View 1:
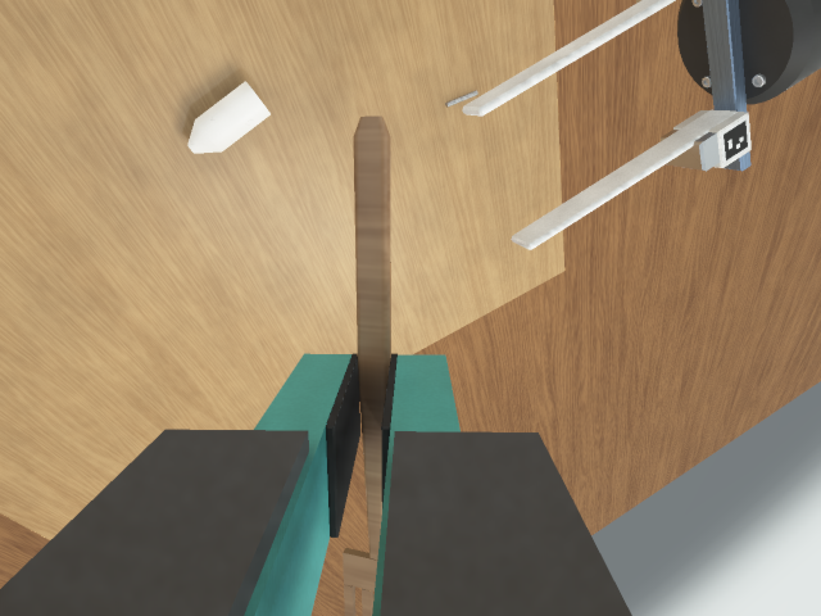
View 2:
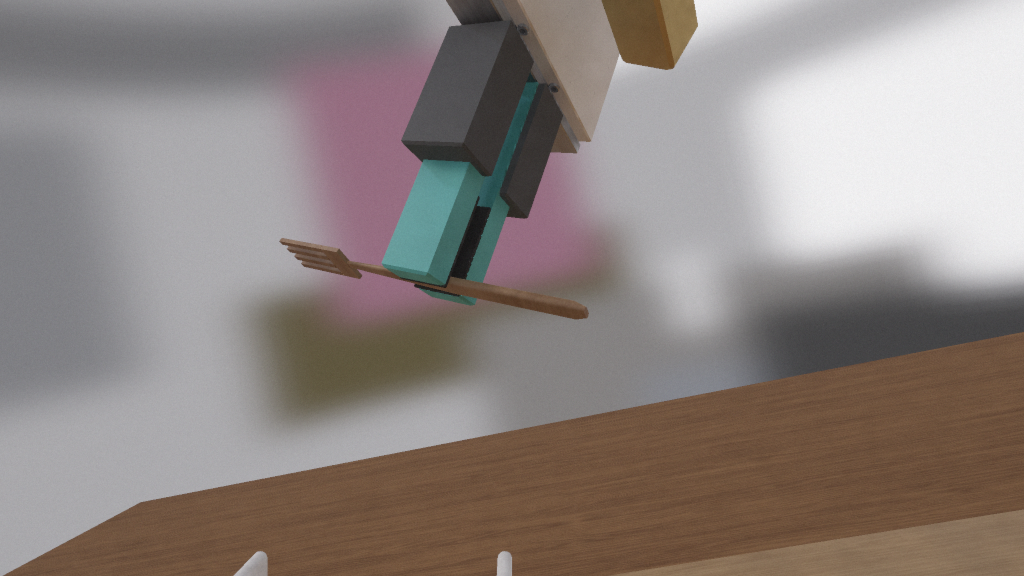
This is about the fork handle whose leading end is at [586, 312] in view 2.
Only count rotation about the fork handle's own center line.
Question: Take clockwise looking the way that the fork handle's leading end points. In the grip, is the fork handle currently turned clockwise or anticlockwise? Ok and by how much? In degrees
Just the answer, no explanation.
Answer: anticlockwise, 16.0°
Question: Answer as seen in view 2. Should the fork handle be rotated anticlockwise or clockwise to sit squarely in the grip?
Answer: anticlockwise
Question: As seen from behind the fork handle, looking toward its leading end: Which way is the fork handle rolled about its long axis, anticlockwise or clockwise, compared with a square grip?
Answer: anticlockwise
